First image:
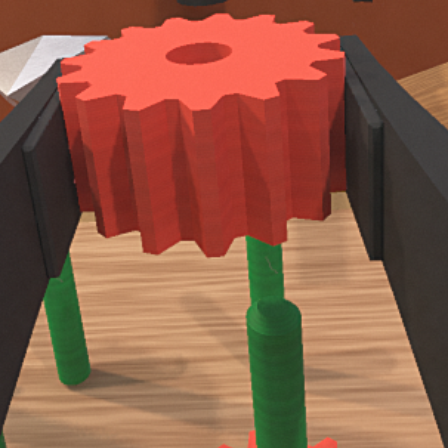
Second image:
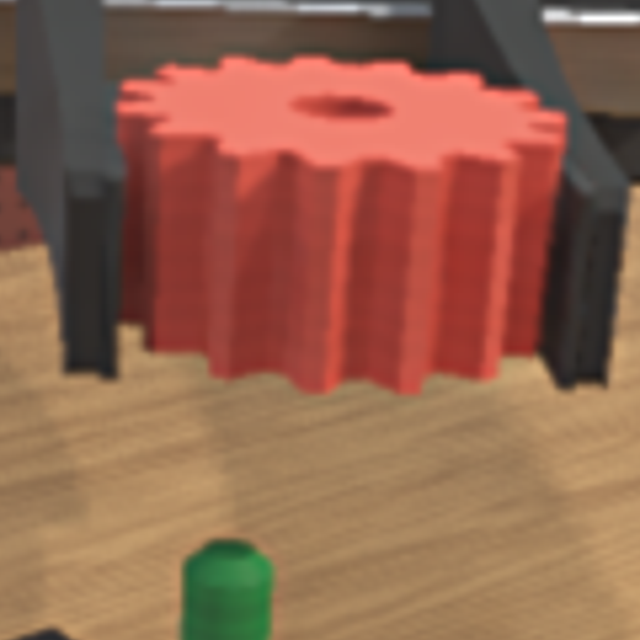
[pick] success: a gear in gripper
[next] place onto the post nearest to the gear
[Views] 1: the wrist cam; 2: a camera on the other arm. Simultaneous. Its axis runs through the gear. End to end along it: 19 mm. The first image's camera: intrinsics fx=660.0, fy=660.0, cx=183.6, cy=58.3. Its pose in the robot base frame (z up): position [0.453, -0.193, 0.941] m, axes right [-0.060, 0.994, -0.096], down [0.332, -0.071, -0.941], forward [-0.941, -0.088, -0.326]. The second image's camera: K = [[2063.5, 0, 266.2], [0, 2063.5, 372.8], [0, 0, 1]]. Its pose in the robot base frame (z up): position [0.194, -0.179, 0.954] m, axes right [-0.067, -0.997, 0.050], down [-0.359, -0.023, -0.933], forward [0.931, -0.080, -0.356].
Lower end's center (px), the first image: x=210, y=176
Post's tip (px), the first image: x=272, y=306
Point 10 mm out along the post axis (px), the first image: x=269, y=252
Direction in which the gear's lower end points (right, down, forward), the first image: [0.10, 0.94, 0.32]
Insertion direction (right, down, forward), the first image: [0.10, 0.94, 0.33]
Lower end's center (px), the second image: x=327, y=315
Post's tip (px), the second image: x=229, y=549
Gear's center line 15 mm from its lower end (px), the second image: x=338, y=153
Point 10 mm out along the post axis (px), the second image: x=233, y=450
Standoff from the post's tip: 23 mm
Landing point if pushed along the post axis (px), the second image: x=312, y=551
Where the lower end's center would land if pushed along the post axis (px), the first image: x=223, y=307
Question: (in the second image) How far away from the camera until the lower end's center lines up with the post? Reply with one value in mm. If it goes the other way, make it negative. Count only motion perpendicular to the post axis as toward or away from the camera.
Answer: -1
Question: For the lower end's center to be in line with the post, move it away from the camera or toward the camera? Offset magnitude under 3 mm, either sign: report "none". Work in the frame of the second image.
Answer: none
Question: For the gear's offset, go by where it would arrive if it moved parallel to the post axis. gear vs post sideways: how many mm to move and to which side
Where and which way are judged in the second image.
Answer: 8 mm, left
